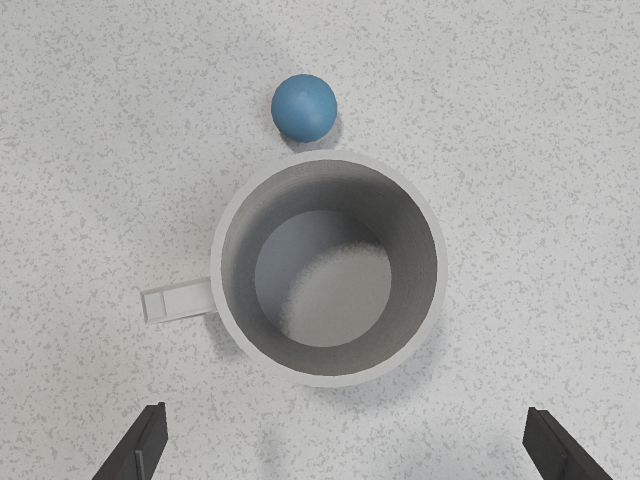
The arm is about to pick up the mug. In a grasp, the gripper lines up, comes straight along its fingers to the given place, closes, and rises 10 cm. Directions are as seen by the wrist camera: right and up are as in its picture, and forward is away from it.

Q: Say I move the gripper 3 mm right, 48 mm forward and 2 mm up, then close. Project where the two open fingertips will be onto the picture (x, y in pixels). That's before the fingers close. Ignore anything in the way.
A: (217, 366) and (478, 370)

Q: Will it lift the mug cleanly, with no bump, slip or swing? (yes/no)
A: no

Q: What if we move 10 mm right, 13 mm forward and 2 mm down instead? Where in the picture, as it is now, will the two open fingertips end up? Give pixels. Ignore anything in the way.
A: (215, 410) and (539, 414)

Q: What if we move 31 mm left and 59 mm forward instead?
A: (138, 362) and (383, 366)
